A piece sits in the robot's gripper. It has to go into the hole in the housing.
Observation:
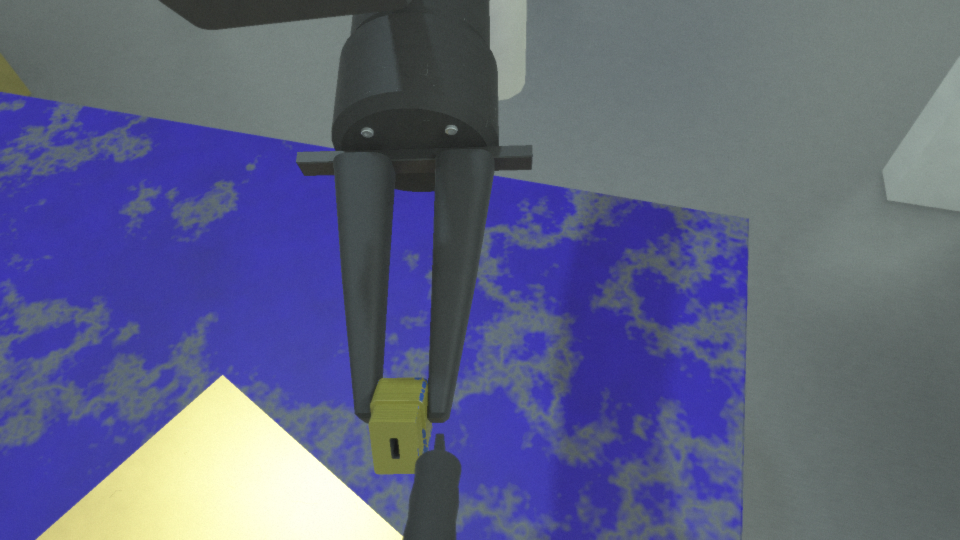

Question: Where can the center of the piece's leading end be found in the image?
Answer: (441, 444)
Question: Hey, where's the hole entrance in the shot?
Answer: (394, 448)
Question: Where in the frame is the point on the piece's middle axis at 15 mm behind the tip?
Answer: (436, 486)
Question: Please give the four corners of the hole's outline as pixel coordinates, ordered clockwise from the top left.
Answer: (389, 438), (398, 437), (400, 459), (391, 459)
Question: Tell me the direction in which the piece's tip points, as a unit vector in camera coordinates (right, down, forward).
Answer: [0.02, -0.40, 0.92]
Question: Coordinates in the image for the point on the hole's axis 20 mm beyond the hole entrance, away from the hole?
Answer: (383, 492)
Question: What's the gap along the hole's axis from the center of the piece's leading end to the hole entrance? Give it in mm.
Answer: 29.9 mm
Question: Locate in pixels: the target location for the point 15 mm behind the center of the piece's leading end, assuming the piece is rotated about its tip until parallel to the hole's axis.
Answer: (435, 485)
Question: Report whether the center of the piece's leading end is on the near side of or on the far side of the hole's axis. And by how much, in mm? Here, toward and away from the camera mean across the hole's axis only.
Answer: near side, 29.3 mm
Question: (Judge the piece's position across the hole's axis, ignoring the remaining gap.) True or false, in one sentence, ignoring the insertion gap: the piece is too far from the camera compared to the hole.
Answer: False, it is not too far from the camera.
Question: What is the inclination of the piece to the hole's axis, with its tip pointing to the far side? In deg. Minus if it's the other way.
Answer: -1
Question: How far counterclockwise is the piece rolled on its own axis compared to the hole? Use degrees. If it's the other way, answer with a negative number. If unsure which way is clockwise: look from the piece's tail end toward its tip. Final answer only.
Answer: 1
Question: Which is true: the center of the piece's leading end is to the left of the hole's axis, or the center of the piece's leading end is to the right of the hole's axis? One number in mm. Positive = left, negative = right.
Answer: -13.1
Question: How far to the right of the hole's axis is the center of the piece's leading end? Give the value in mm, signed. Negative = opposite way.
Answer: 13.1
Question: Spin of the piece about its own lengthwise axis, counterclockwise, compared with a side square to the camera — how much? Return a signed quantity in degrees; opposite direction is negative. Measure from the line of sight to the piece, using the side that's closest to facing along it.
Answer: 10
